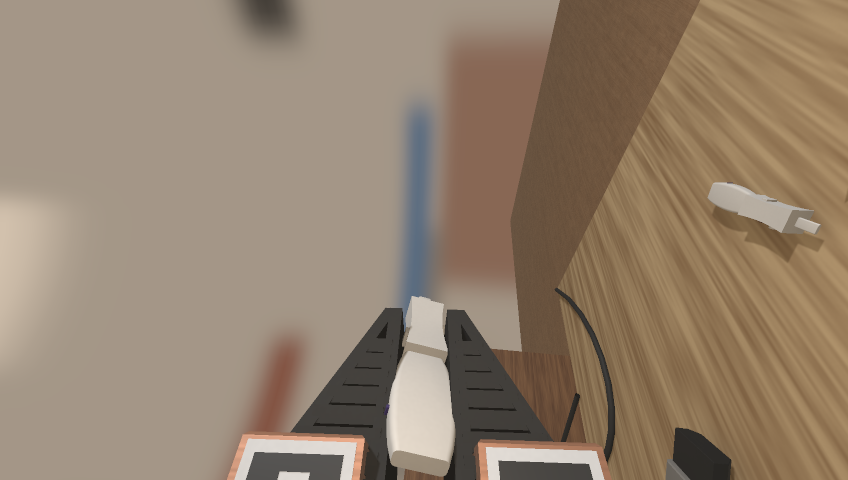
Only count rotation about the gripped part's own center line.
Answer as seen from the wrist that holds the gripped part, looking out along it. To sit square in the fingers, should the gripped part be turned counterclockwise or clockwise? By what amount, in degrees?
14° counterclockwise
